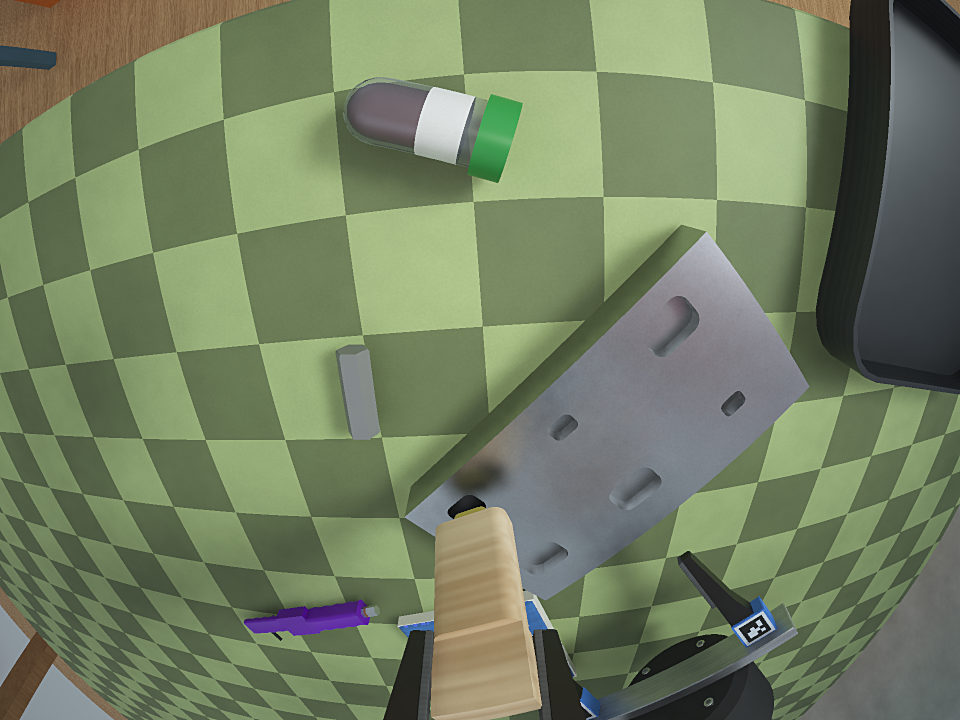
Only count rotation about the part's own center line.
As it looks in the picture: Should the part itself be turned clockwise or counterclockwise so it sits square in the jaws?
Clockwise
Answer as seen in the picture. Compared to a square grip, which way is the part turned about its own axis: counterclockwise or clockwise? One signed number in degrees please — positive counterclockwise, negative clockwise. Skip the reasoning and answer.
+21
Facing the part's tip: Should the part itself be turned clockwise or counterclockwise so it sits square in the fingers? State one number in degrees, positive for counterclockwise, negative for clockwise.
+21
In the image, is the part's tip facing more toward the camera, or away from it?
Away
